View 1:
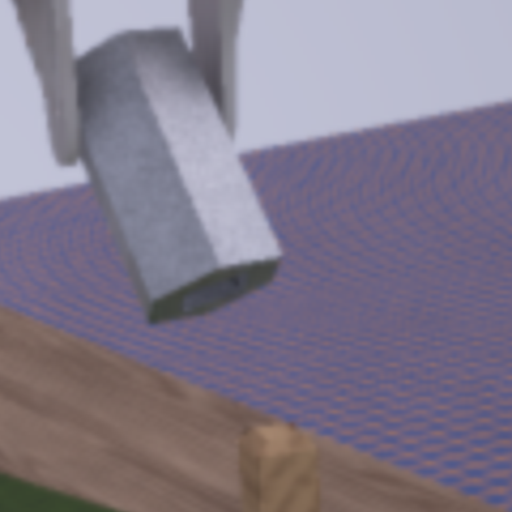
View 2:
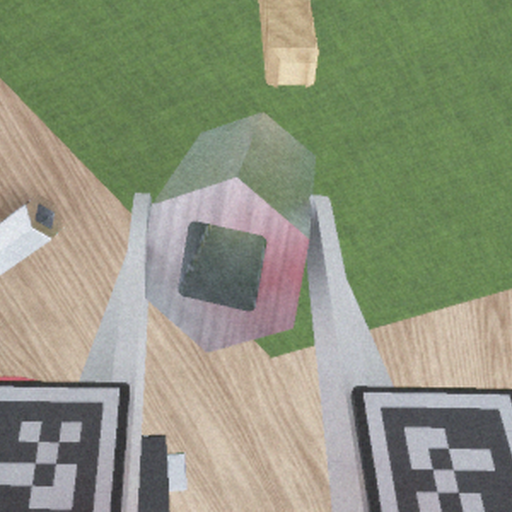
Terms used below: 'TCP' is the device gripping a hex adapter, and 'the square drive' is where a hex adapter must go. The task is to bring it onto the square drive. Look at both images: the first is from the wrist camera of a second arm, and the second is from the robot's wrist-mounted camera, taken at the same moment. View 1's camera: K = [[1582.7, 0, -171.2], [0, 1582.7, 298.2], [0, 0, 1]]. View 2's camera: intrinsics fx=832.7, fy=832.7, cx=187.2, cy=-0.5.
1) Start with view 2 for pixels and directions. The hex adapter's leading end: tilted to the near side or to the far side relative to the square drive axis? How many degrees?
Far side, 34 deg

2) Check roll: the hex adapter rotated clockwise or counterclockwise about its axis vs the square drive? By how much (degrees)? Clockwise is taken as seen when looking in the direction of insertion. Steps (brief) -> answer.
Across its leading end, its midline runs from (195, 164) to (310, 188)
Matched to the square drive, that would run from (195, 170) to (310, 182)
So it's rolled about 6° clockwise
Final answer: Clockwise, 6 deg

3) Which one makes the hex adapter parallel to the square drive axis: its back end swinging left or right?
Right

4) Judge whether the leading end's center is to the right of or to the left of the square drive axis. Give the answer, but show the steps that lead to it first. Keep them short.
Leading end at (252, 176), square drive at (292, 73)
Gap along the axis ≈ 23.8 mm
Pushed straight on, it lands at (246, 81)
Its miss has a component of 46.8 px left
Scale that way ≈ 5.2 px/mm
Offset = 46.8 / 5.2 = 9.0 mm
Final answer: Left

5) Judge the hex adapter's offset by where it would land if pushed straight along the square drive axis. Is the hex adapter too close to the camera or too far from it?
Too far
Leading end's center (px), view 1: (214, 292)
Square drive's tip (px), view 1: (276, 431)
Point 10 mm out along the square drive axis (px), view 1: (272, 369)
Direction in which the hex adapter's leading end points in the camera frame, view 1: [0.31, 0.90, -0.32]
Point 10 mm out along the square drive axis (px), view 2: (297, 110)
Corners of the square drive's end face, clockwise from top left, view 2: (273, 58), (314, 58), (310, 88), (271, 87)
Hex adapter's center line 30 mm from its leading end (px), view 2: (231, 238)
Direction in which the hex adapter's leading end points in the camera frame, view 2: [0.17, -0.07, 0.98]
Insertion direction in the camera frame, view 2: [0.01, -0.61, 0.79]
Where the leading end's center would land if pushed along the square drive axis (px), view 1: (224, 443)

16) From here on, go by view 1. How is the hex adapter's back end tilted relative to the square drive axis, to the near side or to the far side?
Far side
